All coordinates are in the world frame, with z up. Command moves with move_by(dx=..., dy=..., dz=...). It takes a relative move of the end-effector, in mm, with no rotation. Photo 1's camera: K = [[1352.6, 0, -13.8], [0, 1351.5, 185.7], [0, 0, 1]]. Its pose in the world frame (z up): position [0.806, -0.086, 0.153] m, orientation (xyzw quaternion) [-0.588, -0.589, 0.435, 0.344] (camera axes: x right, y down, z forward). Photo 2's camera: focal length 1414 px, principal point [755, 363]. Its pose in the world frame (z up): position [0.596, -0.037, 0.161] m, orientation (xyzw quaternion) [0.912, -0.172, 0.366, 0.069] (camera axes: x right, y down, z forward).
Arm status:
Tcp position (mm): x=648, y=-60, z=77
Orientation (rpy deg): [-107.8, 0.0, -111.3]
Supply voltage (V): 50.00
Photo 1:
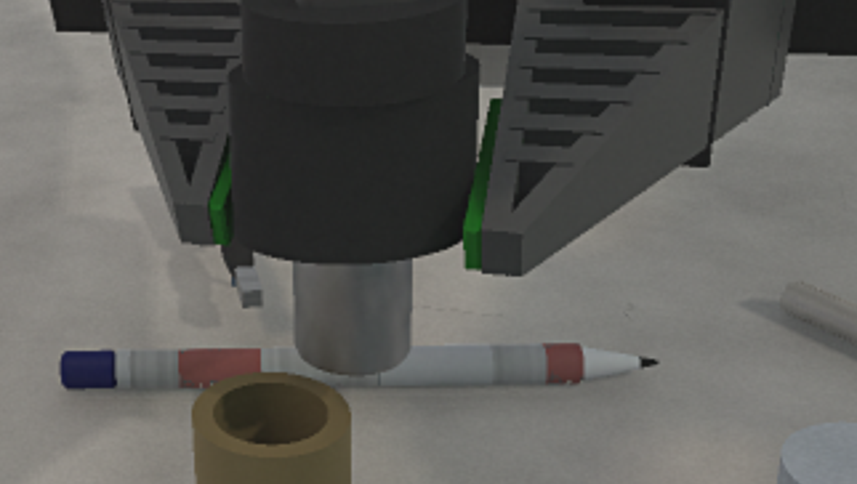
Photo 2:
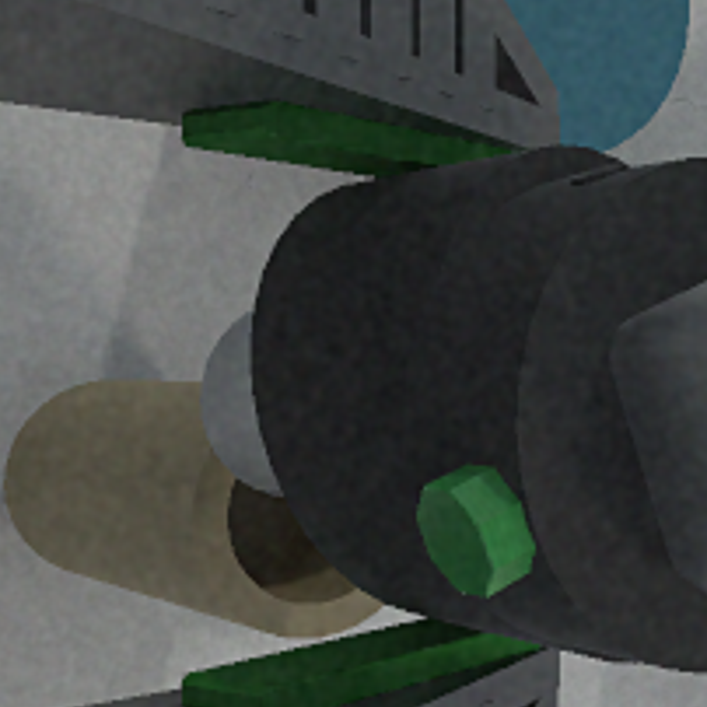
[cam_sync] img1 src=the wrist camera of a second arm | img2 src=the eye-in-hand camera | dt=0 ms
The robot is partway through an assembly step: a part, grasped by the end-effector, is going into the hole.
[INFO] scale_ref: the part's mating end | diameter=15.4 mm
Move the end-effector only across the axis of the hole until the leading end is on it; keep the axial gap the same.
move_by(dx=2, dy=-11, dz=0)
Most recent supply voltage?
50.00 V
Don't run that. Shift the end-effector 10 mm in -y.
move_by(dx=0, dy=-10, dz=0)
